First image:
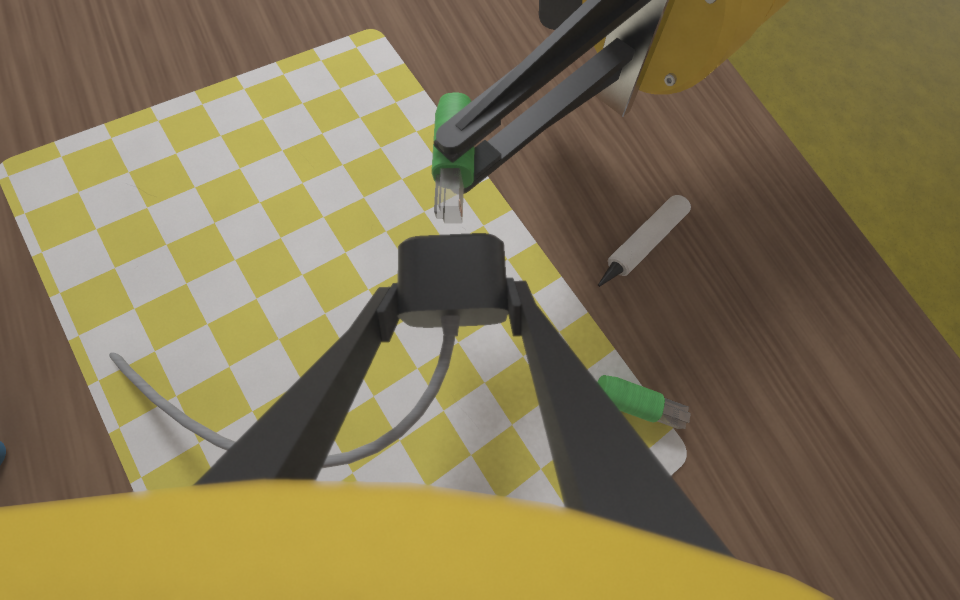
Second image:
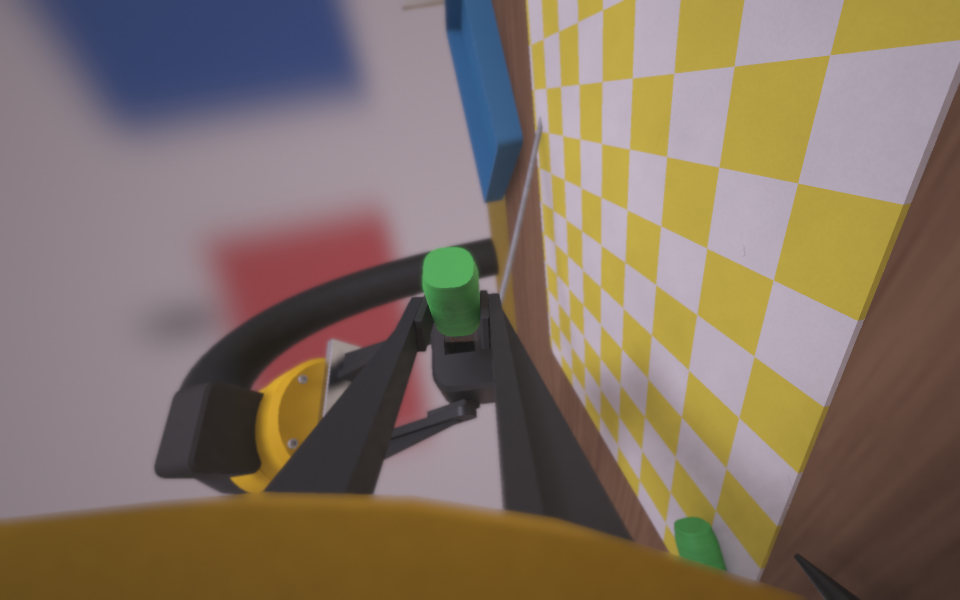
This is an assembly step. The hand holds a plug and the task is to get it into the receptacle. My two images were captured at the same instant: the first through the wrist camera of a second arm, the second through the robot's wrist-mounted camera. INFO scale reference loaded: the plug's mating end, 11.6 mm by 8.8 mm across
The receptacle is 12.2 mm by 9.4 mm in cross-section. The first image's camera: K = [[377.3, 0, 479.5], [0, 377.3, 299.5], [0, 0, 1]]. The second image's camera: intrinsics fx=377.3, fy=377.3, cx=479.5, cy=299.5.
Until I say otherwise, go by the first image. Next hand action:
Swing the plug's back end 4° left and 3° closer to the camera, pivoting on its tip. Roll it 3° counterclockwise, as seen from its back end. Shift the plug 1.2 mm left and 2.3 mm closer to the camera. Then push it straight in.
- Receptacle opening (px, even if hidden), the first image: [448, 246]
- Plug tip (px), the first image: [451, 215]
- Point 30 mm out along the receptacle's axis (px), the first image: [446, 165]
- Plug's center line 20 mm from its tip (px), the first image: [453, 165]
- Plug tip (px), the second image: [461, 333]
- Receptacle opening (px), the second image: [459, 344]
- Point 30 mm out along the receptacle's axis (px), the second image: [446, 308]
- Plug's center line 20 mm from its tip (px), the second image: [456, 309]
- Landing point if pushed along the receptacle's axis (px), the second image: [465, 346]
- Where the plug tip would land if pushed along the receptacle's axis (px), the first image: [451, 248]
